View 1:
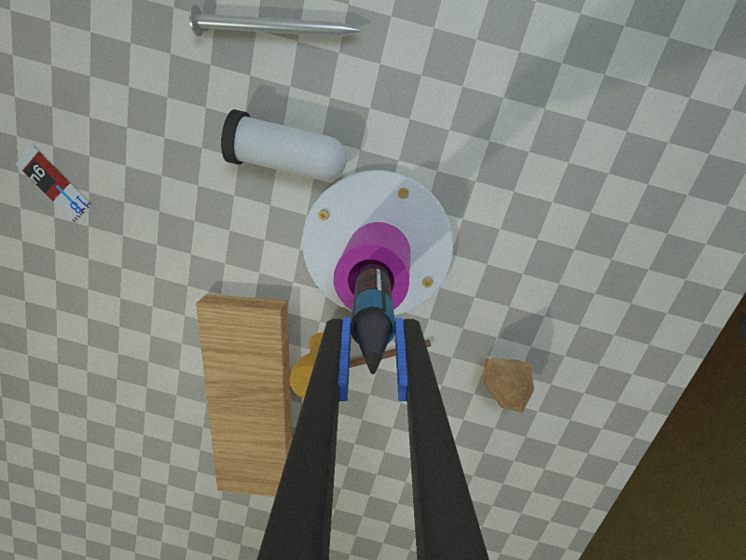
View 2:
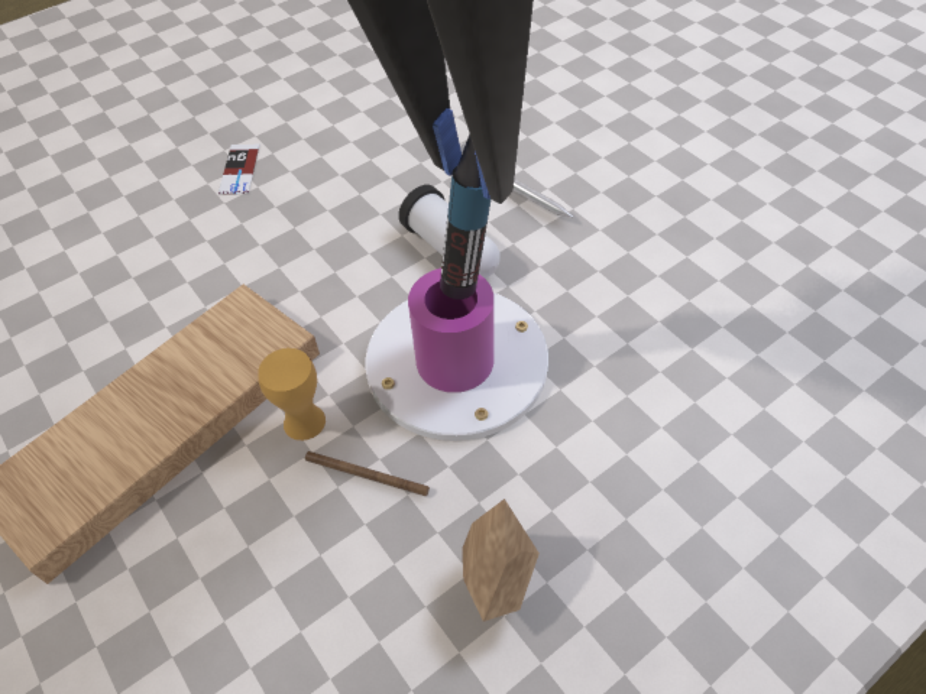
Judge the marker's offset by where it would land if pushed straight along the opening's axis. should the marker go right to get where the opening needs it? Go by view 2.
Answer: no
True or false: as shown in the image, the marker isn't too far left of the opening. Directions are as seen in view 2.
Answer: True
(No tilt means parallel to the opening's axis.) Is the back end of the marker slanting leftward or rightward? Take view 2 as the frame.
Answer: It slants rightward.
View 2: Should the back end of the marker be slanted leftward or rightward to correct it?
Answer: It should be slanted leftward.
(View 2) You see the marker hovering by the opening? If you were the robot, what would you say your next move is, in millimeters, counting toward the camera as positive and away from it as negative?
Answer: +1.3 mm
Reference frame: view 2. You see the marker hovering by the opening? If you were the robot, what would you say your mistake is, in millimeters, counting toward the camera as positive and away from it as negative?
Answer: -1.3 mm
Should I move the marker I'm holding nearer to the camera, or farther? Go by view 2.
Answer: I should move it nearer.
